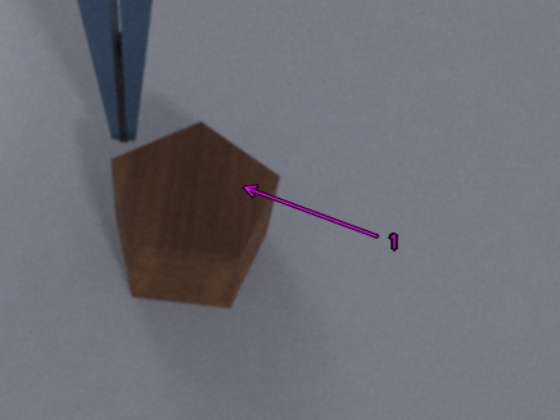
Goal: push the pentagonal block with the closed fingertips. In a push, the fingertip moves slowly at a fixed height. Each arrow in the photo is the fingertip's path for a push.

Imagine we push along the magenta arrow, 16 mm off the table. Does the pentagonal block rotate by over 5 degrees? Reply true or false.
true
